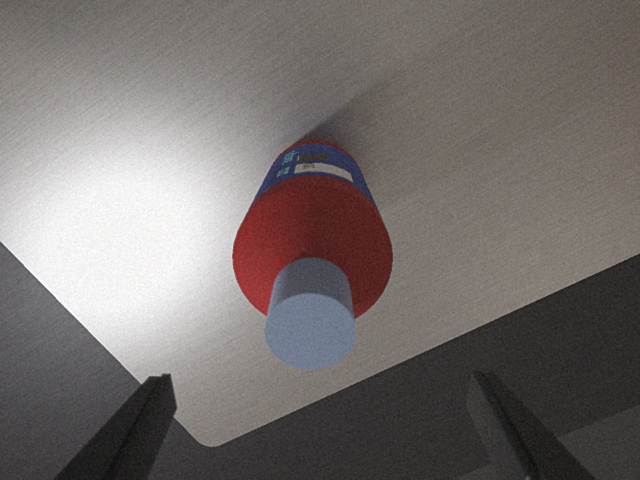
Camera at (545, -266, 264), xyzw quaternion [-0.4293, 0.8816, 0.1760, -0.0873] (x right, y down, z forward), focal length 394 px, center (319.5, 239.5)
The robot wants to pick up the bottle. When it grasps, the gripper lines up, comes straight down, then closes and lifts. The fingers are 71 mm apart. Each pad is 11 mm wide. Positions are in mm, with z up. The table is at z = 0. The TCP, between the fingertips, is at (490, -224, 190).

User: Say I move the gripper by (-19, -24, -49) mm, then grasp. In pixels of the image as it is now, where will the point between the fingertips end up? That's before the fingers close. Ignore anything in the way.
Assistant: (407, 288)

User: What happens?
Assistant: A finger hits the bottle on the way in.

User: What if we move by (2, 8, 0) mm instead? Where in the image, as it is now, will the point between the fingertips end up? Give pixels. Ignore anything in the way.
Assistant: (289, 399)

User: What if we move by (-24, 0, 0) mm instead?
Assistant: (378, 445)
